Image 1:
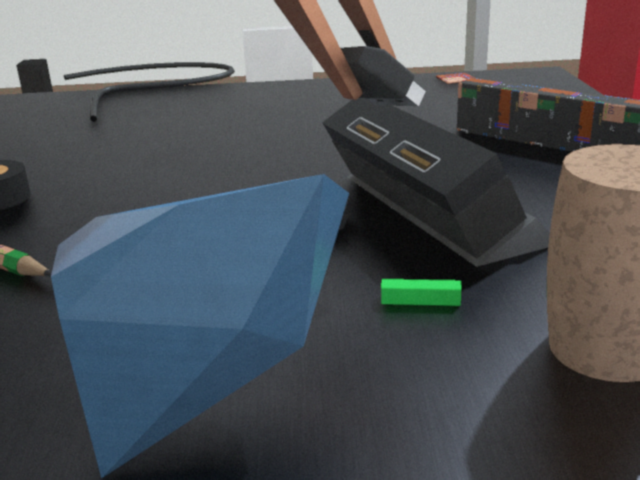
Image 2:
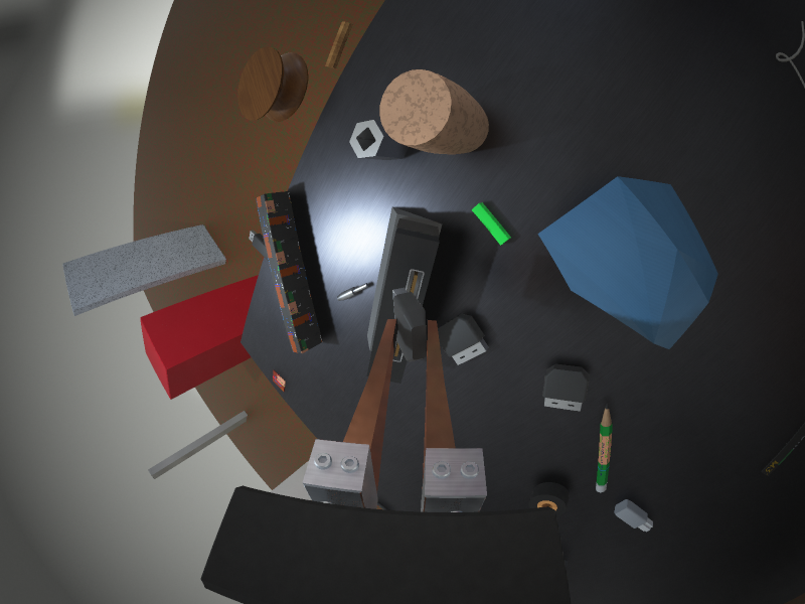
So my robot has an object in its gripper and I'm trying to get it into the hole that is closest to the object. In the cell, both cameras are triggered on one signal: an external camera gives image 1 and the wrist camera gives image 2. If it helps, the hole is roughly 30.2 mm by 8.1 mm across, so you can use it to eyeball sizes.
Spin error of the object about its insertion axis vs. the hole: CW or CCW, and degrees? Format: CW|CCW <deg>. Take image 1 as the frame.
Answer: CCW 15
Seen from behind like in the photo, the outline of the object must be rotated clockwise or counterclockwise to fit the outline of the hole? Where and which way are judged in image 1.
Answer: clockwise
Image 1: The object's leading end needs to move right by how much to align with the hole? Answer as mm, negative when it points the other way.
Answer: -5.9
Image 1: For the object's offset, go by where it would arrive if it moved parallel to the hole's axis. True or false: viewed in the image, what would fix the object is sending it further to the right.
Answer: False
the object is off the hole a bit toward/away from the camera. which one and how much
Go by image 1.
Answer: away, 2.4 mm
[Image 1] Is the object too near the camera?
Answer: No
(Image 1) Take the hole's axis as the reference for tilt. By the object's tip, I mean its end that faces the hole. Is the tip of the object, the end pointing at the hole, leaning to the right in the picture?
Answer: Yes
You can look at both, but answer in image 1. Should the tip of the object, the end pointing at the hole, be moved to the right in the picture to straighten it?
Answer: No
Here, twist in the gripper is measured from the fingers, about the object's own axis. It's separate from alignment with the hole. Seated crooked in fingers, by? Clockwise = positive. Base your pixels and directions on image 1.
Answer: -3°
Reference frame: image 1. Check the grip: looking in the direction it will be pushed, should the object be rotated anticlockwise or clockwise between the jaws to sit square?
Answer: It should be rotated clockwise between the jaws.
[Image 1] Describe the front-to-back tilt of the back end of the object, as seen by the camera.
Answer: Leaning toward the camera
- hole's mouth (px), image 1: (414, 155)
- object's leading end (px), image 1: (399, 98)
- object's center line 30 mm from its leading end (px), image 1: (352, 60)
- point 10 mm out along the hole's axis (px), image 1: (405, 138)
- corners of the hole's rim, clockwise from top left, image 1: (391, 151), (404, 141), (439, 159), (425, 171)
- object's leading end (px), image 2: (399, 309)
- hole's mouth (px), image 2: (412, 291)
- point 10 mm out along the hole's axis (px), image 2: (411, 298)
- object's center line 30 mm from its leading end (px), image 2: (416, 338)
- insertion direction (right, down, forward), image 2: [0.07, -0.47, 0.88]
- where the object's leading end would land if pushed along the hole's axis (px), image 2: (402, 289)
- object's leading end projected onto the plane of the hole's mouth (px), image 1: (424, 147)
